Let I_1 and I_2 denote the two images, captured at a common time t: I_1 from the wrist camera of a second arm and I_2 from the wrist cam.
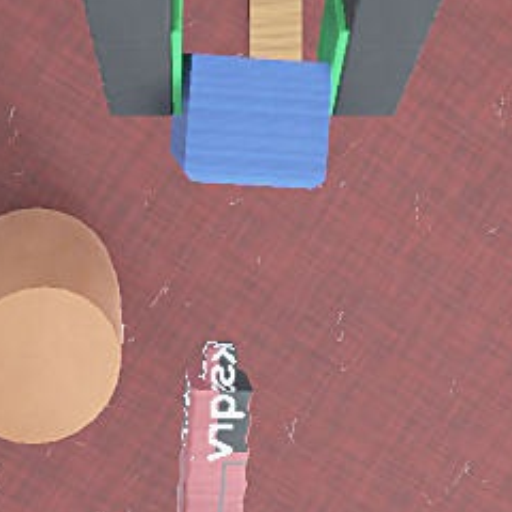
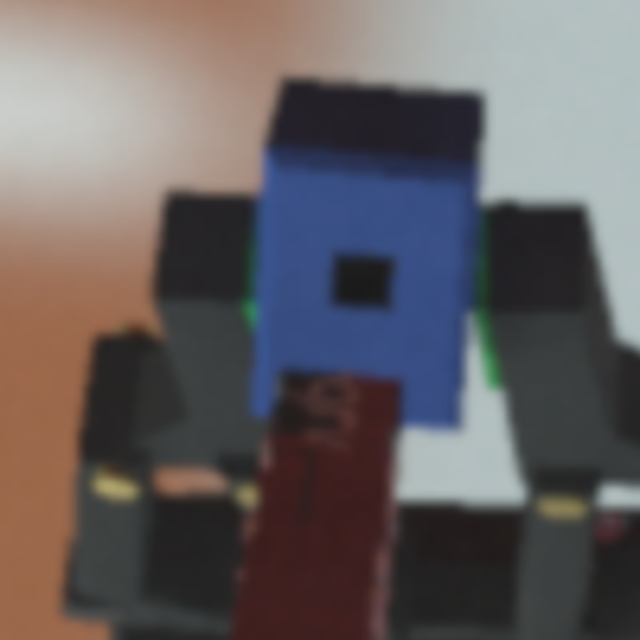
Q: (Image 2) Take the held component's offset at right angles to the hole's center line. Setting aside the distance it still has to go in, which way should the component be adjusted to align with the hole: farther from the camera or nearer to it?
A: Farther
